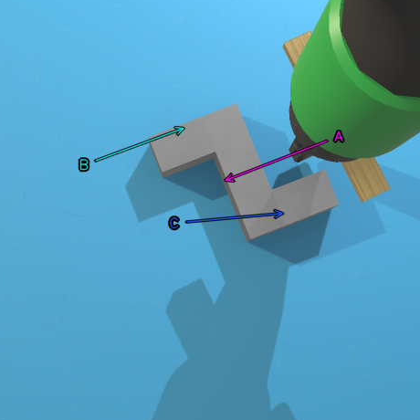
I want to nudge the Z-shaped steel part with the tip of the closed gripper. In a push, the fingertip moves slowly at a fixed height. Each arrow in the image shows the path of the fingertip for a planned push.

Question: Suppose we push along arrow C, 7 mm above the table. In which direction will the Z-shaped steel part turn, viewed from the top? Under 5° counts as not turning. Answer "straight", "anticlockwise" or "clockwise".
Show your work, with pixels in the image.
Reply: The push goes from (186, 221) to (282, 213).
In the image, it goes mostly right.
The center of mass is at (241, 173).
The push's line passes below the center of mass.
Pushing right, below the center of mass, turns it counterclockwise.
Answer: anticlockwise
